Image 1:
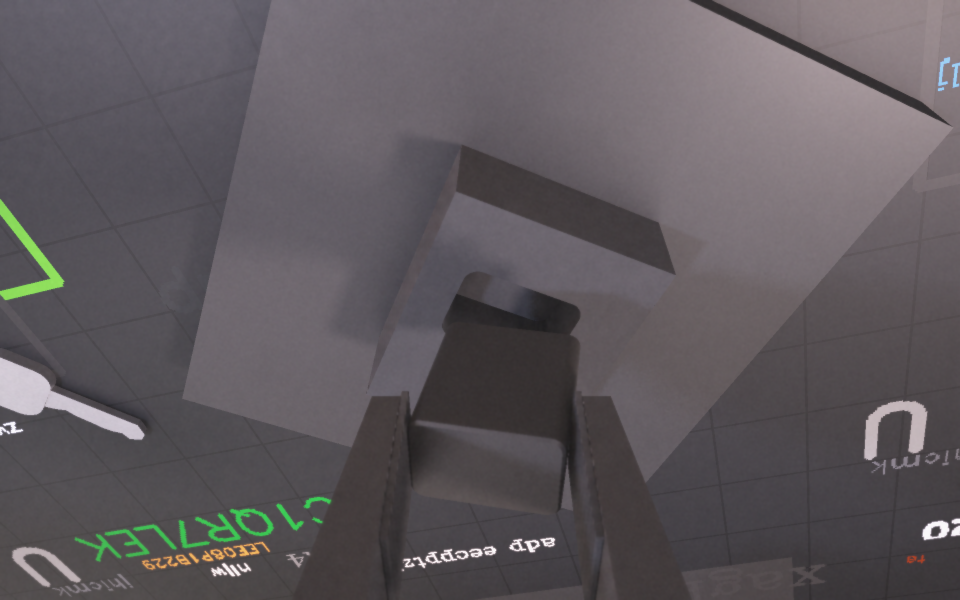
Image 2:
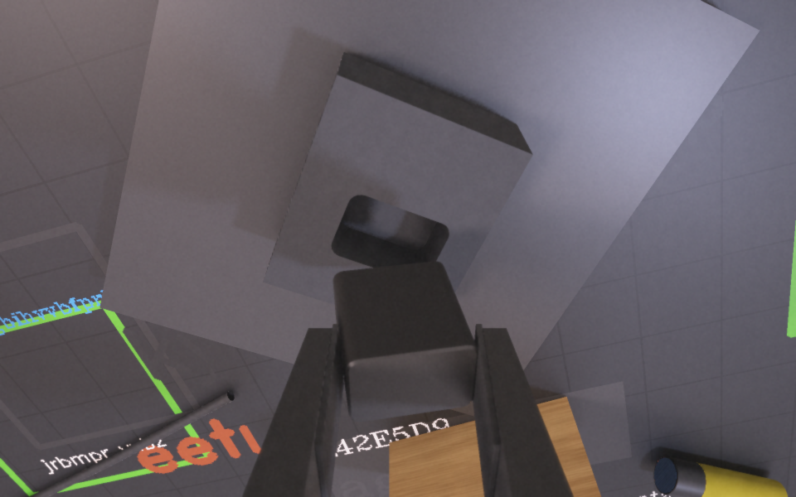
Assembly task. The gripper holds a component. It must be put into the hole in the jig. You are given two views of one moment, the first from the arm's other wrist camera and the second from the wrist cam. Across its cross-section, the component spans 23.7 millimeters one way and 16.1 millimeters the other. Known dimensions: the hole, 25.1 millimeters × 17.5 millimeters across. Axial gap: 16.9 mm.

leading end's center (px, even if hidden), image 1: (512, 363)
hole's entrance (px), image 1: (510, 320)
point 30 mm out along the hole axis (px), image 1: (511, 431)
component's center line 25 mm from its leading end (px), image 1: (486, 464)
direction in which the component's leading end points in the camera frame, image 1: [0.19, -0.54, 0.82]
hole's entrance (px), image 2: (390, 240)
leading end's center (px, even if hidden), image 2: (389, 294)
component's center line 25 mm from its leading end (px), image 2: (411, 380)
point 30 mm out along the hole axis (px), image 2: (389, 318)
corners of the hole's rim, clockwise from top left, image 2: (353, 191), (453, 227), (423, 284), (327, 252)
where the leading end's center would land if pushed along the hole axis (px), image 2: (389, 253)
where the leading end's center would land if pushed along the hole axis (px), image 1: (511, 306)
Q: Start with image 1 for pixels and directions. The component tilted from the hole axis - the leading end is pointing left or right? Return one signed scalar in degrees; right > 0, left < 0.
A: 9
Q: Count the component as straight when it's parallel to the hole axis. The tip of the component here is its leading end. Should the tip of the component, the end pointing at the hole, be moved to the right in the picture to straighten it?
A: No
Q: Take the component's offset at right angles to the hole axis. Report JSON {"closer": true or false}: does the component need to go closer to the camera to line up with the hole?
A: {"closer": false}
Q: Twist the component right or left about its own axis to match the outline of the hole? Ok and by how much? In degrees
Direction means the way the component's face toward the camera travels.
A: right, 23 degrees
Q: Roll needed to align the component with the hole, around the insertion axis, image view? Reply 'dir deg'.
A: cw 23
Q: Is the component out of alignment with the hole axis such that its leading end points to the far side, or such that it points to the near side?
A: far side
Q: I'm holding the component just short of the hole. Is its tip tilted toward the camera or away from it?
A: Away from the camera.
